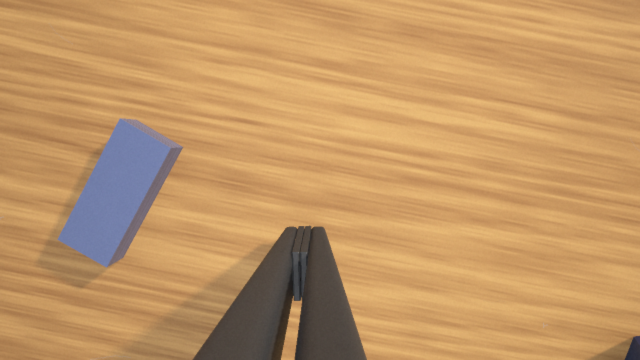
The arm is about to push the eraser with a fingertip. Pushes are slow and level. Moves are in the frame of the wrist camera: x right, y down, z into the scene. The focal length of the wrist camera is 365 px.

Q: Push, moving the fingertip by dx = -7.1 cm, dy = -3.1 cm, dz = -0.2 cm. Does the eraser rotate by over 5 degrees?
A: Yes

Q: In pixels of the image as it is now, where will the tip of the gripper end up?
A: (122, 166)

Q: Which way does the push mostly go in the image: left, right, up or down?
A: left
